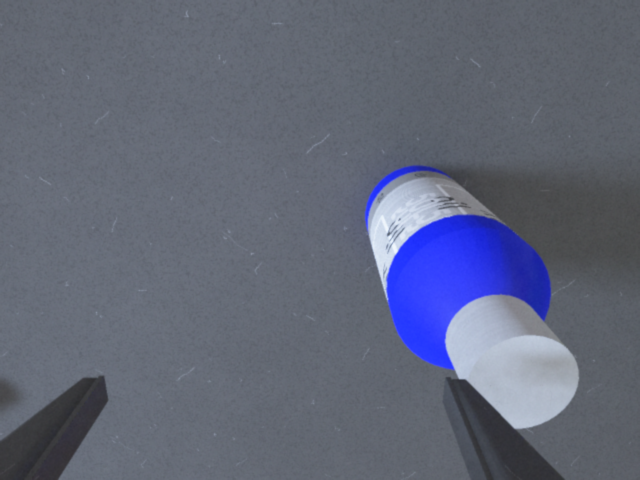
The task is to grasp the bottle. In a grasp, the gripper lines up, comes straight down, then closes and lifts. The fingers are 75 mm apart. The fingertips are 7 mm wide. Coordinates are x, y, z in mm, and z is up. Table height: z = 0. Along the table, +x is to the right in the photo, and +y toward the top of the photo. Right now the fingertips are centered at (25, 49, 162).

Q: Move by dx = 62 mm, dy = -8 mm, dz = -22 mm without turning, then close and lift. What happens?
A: It's held firmly, and lifts cleanly.
